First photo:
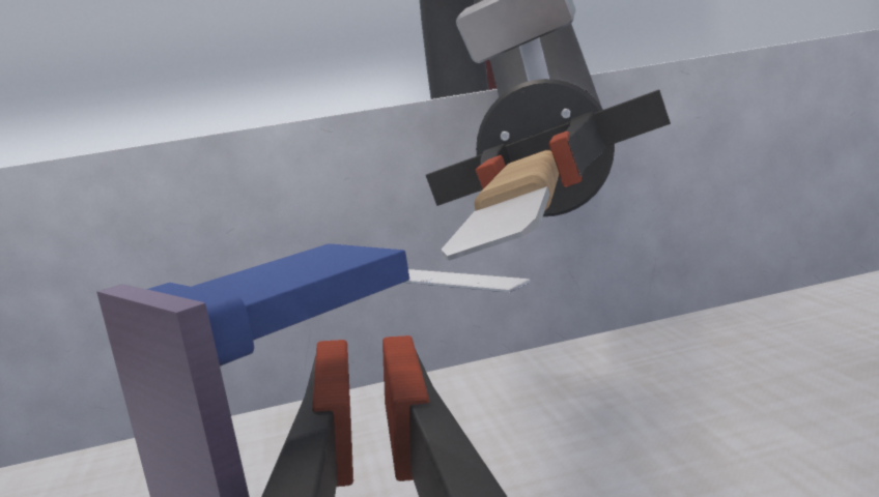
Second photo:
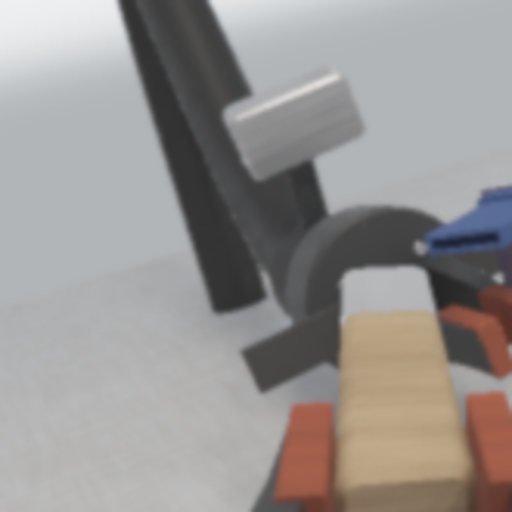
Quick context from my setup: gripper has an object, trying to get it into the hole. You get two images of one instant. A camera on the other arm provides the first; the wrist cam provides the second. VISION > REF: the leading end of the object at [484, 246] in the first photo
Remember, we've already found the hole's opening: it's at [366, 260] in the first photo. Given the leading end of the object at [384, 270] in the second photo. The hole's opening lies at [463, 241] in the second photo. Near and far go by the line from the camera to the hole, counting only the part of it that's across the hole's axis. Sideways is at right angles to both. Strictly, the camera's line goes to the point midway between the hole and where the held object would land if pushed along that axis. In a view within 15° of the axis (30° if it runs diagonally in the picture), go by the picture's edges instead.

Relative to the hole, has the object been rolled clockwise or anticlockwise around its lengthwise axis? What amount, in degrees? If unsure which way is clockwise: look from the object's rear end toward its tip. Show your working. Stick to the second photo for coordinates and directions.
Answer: Across its tip, its midline runs from [354, 271] to [413, 268]
Matched to the hole, that would run from [355, 277] to [412, 262]
So it's rolled about 13° clockwise
Final answer: Clockwise, 13°
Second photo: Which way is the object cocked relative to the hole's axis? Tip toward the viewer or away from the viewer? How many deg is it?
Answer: Away, 33°
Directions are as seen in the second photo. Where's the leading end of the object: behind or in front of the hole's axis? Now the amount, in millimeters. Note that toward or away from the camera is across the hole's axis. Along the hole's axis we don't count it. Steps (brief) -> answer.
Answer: The second photo: tip at [384, 270], hole at [463, 241]
The first photo: tip at [484, 246], hole at [366, 260]
Let g be the gap along the axis, d the offset away from the second photo's camera, and s the offset downward in the second photo
s ≈ -5.0 mm
In the second photo it looks 24.2 mm out along the axis: 0.57 g + 0.82 d + 0.01 s = 24.2
In the first photo it looks 25.2 mm out along the axis: 0.81 g + 0.47 d - 0.34 s = 25.2
Solving: g = 19.9 mm, d = 15.8 mm
Final answer: Behind, 15.8 mm
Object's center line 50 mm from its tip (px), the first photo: [507, 209]
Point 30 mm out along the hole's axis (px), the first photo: [462, 227]
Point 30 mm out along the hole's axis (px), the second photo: [411, 274]
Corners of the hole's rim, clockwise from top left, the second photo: [429, 240], [496, 232], [499, 243], [432, 250]
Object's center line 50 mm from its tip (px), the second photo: [389, 318]
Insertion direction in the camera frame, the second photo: [0.45, -0.32, 0.83]
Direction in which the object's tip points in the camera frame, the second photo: [-0.13, -0.24, 0.96]
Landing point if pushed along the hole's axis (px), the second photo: [418, 250]
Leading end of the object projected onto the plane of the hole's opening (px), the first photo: [419, 270]
